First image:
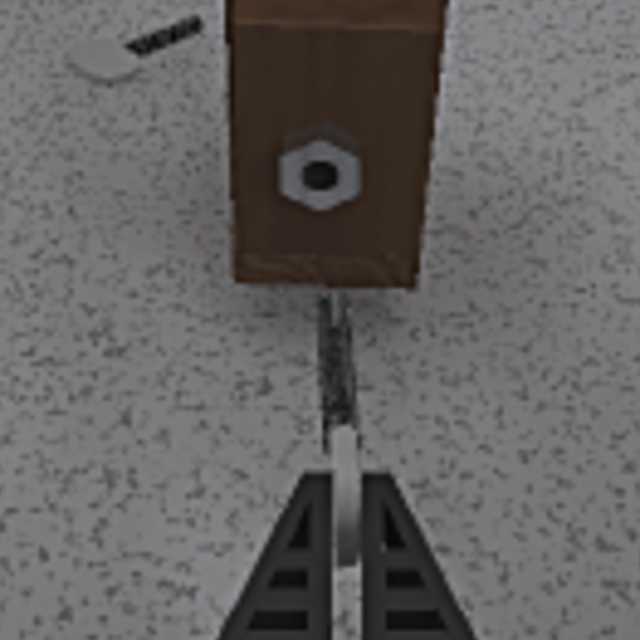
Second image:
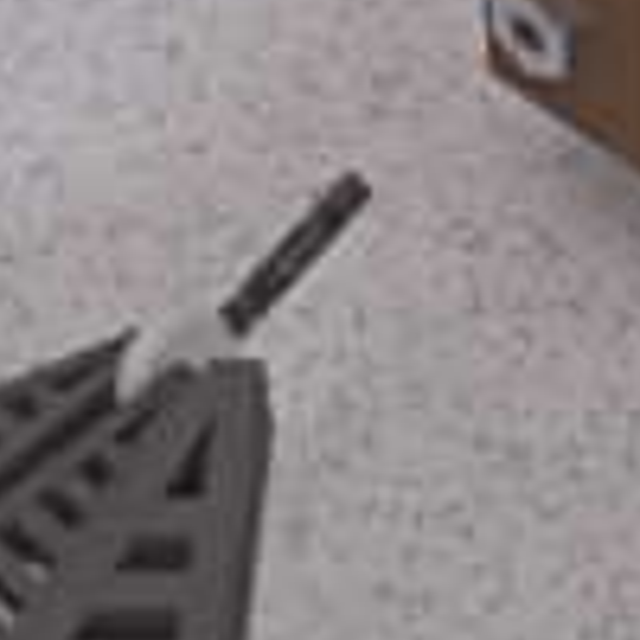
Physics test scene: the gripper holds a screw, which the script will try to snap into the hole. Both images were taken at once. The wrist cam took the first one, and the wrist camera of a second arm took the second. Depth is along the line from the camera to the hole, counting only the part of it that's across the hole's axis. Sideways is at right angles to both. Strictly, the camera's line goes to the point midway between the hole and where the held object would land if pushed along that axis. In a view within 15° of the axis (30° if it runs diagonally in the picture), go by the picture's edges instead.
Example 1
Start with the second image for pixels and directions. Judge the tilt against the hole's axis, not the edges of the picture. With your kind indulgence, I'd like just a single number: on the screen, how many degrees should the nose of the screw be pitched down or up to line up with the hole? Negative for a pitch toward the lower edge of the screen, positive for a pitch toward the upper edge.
-8.0°
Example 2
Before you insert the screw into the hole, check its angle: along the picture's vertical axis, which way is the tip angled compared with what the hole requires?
Up
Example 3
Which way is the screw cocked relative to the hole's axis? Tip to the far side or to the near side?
Near side
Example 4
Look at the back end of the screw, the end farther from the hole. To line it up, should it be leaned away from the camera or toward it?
Toward it
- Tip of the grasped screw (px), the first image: (332, 302)
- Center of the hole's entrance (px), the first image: (320, 176)
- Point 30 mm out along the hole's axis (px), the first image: (315, 338)
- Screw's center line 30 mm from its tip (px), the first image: (348, 547)
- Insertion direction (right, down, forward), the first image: [0.00, -0.66, 0.75]
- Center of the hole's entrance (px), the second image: (527, 34)
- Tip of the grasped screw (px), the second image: (361, 182)
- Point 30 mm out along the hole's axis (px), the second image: (312, 209)
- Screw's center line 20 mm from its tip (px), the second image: (217, 339)
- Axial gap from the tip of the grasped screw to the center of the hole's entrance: 25 mm
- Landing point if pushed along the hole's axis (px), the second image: (540, 36)
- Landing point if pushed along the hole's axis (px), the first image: (334, 170)
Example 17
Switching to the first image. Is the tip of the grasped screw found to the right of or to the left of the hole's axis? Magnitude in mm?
Right, 2 mm
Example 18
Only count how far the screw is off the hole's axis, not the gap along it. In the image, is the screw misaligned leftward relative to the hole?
No
